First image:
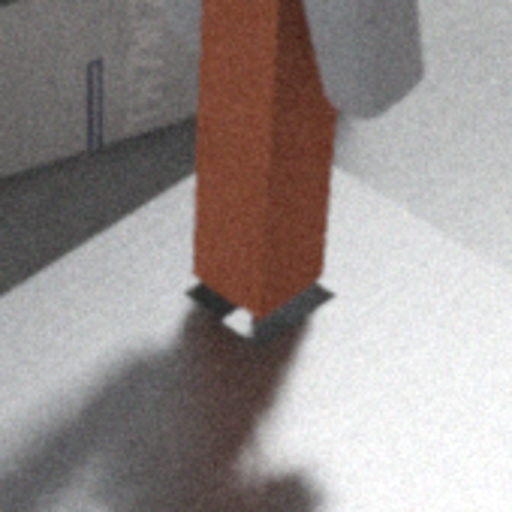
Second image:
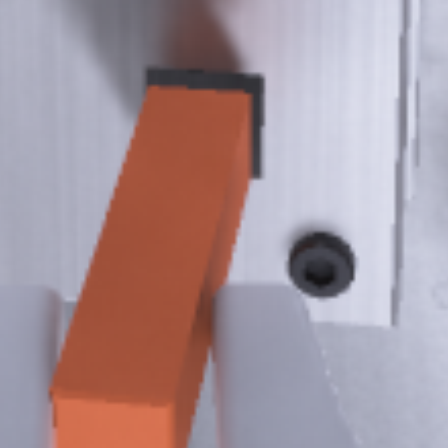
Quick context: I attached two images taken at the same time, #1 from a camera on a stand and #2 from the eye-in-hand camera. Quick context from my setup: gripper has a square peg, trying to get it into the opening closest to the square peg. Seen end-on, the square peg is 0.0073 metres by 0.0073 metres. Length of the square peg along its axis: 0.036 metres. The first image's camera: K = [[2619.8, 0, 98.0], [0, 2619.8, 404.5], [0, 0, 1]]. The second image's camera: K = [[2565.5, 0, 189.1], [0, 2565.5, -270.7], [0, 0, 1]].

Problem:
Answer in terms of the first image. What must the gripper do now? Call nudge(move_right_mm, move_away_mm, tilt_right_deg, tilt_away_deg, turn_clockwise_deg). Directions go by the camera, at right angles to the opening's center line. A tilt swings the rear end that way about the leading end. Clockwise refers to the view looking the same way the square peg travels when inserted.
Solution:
nudge(0.3, 0.3, 0, 0, 0)
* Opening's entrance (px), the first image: [260, 294]
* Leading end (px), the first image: [257, 278]
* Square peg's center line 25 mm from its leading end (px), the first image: [273, 18]
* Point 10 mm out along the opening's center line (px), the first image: [265, 197]
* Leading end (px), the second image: [200, 132]
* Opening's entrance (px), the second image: [203, 123]
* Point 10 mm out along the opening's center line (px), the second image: [183, 197]
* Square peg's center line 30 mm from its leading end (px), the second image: [129, 384]
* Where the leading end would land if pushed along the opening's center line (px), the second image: [203, 118]
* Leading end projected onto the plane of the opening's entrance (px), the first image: [256, 296]
